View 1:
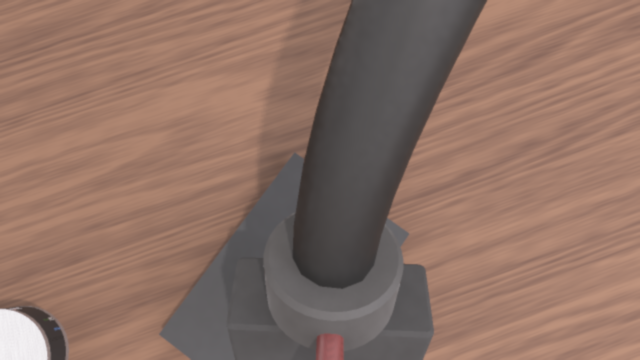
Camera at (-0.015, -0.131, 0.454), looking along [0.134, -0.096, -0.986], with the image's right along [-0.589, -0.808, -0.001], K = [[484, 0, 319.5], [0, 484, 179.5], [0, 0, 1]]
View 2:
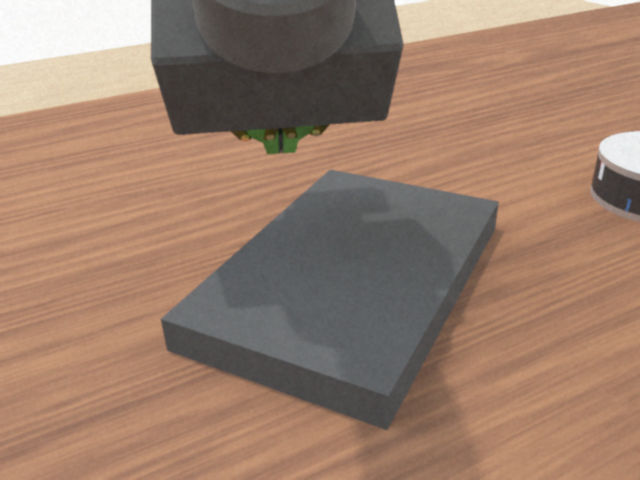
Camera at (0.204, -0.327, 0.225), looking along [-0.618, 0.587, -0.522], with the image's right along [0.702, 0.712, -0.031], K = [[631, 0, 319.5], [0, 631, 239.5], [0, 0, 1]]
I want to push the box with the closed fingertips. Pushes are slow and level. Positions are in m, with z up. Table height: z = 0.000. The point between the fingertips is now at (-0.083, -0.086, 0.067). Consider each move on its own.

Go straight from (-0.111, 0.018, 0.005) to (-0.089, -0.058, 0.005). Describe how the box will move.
It slides, and turns counterclockwise by about 20° (seen from above).

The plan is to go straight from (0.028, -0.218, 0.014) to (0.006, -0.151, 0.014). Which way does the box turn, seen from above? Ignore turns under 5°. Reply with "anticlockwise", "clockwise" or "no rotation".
no rotation

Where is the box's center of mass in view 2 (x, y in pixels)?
(351, 267)
